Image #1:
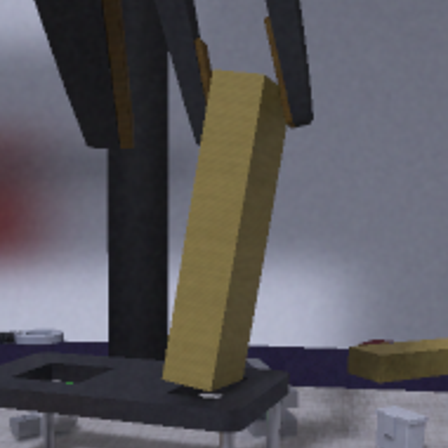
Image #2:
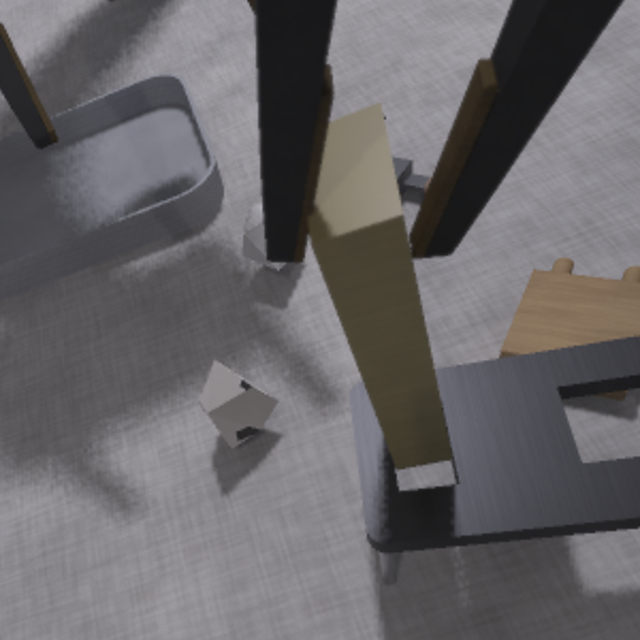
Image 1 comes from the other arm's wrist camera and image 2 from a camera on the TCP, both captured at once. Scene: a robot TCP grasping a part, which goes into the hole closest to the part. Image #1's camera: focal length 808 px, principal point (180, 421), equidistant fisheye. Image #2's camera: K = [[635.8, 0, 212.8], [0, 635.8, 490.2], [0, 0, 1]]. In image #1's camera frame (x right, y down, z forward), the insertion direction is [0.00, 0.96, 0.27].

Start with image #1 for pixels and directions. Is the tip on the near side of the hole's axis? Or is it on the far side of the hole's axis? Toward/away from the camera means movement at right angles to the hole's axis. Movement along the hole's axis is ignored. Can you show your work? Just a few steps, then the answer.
Image #1: tip at (204, 379), hole at (209, 385)
Image #2: tip at (416, 422), hole at (420, 444)
Let g be the gap along the axis, d the offset away from image #1's camera, and s the offset to the right in image #1
s ≈ -2.0 mm
In image #1 it looks 1.9 mm out along the axis: 0.97 g + 0.22 d = 1.9
In image #2 it looks 7.0 mm out along the axis: 0.55 g - 0.72 d - 0.42 s = 7.0
Solving: g = 3.3 mm, d = -6.0 mm
Answer: Near side
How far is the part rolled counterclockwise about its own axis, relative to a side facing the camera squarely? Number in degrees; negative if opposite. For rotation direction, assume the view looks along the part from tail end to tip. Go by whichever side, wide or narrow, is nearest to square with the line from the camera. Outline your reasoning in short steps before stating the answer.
Across its tip, its midline runs from (181, 373) to (227, 385)
Square to the camera, that would run from (179, 375) to (229, 383)
So it's rolled about 20° clockwise
Answer: -20
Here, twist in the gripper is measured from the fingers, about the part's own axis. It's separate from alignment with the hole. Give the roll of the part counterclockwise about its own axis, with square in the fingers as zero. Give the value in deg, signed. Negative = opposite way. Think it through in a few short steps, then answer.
Across its tip, its midline runs from (181, 373) to (227, 385)
Square in the fingers, that would run from (180, 373) to (227, 385)
So it's rolled about 1° clockwise
Answer: -1
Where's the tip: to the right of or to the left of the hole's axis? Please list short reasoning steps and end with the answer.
Tip at (204, 379), hole at (209, 385)
Gap along the axis ≈ 3.3 mm
Pushed straight in, it lands at (204, 389)
Its miss has a component of 5.9 px left
Scale that way ≈ 3.01 px/mm
Offset = 5.9 / 3.01 = 2.0 mm
Answer: Left
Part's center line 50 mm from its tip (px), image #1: (229, 228)
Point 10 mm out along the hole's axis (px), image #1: (210, 356)
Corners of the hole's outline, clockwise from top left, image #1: (166, 393), (202, 373), (249, 378), (218, 398)
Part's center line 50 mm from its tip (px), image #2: (389, 325)
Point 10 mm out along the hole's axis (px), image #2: (421, 425)
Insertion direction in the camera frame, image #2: [0.26, 0.49, 0.83]
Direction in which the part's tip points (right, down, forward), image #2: [0.40, 0.40, 0.83]
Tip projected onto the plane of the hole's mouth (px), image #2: (416, 428)
